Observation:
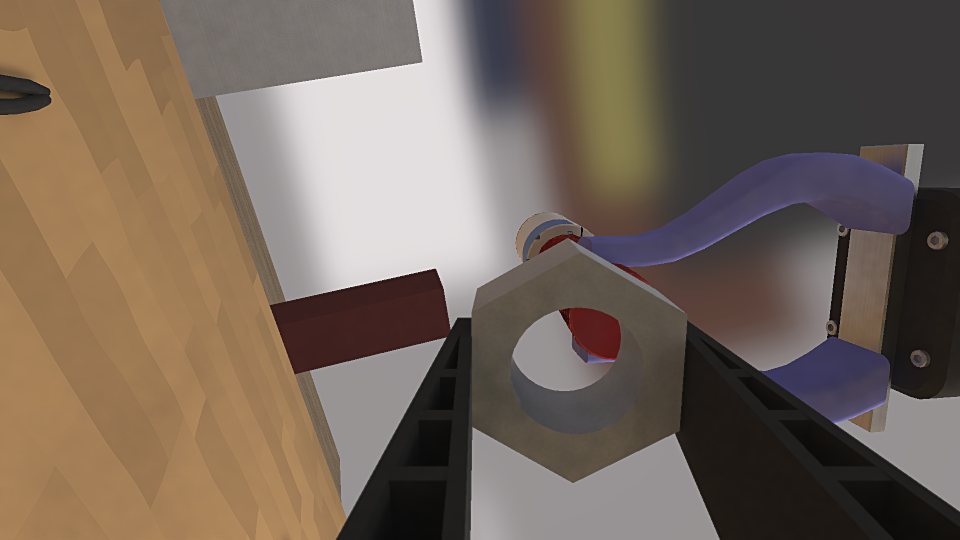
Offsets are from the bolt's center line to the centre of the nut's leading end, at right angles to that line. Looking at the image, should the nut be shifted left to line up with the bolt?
No

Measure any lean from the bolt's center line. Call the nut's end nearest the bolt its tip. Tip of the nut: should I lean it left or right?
Left.

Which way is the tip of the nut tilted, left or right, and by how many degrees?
Right, 2.6 degrees

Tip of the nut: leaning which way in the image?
Right
